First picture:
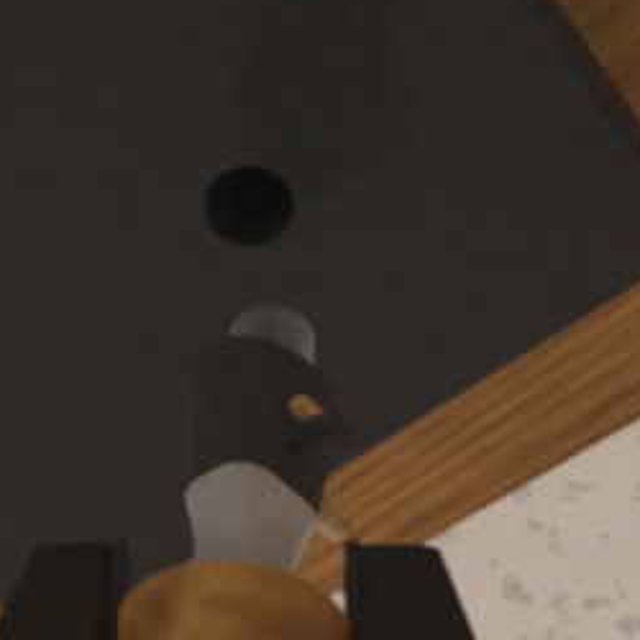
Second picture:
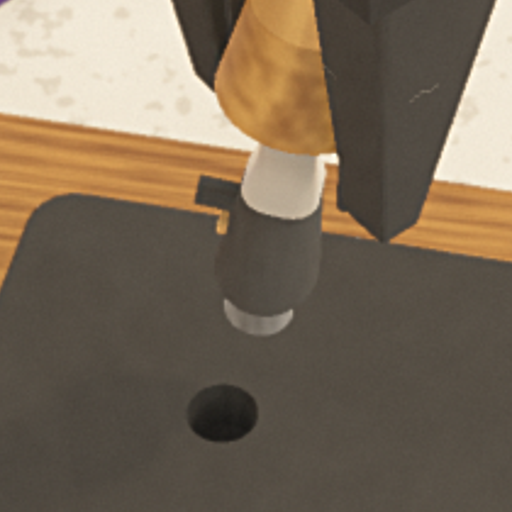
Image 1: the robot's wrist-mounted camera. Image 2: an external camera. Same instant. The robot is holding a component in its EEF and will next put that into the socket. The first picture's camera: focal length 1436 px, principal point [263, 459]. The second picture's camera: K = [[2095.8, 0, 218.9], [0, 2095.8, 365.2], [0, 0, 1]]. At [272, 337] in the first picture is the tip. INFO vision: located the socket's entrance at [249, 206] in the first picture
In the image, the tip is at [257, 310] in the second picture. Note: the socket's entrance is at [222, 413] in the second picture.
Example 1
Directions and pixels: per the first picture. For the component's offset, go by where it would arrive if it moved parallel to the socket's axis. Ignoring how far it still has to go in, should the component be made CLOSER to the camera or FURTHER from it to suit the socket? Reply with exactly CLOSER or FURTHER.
CLOSER

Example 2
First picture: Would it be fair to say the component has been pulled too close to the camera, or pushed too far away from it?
pushed

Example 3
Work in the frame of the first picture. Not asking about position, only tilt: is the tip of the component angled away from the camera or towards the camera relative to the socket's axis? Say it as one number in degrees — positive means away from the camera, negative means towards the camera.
-7

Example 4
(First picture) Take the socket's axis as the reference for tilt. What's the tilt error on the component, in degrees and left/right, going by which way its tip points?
4° right

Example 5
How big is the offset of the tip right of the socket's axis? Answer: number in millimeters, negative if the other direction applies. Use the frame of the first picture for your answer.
2
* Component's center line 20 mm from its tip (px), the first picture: [251, 504]
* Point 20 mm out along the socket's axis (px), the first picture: [244, 327]
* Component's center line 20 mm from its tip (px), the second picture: [282, 184]
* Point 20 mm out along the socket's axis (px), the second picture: [216, 299]
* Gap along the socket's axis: 11 mm
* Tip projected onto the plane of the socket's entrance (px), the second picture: [259, 370]
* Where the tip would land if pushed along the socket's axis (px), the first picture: [272, 273]

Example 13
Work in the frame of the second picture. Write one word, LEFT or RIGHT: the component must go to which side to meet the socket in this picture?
LEFT

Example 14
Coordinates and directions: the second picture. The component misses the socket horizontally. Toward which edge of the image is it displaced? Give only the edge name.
right

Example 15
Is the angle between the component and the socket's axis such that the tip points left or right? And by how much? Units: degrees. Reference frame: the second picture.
8 degrees left

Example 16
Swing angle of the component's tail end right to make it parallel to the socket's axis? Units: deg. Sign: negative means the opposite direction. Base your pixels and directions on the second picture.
-8
